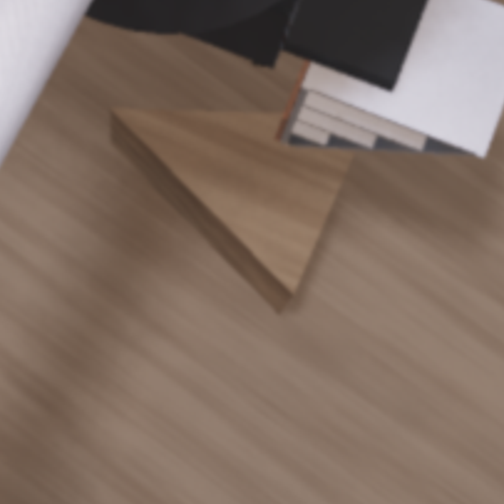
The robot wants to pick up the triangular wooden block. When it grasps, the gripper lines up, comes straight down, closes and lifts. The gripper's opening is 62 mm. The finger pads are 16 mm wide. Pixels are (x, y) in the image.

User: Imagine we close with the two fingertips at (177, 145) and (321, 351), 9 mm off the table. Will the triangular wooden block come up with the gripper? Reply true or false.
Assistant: false
